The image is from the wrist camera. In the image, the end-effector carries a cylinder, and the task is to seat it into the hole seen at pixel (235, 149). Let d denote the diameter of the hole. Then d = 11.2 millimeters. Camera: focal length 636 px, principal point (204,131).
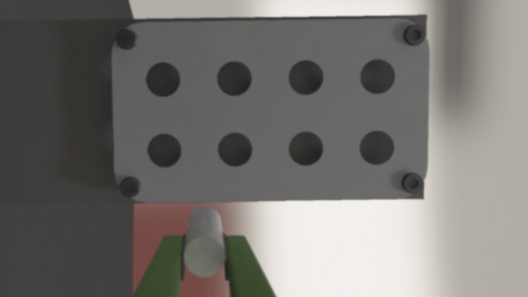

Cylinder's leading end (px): (204,222)
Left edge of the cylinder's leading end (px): (187,222)
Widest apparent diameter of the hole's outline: 35 px
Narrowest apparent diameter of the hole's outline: 34 px
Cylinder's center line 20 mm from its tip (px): (204,241)
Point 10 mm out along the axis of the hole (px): (236,153)
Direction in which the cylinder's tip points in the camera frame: [0.00, -0.08, 1.00]

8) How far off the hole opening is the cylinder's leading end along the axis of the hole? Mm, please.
Unclear from nearly end-on: probably 27 to 48 mm. A side view would settle it.
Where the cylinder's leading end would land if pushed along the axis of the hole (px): (204,196)

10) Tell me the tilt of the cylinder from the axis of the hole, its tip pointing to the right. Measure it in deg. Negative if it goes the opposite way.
0

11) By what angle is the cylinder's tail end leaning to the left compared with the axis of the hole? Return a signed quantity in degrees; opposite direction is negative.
0

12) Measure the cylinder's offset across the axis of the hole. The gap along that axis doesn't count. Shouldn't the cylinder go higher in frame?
Yes

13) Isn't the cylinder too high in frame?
No

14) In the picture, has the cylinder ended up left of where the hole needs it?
Yes
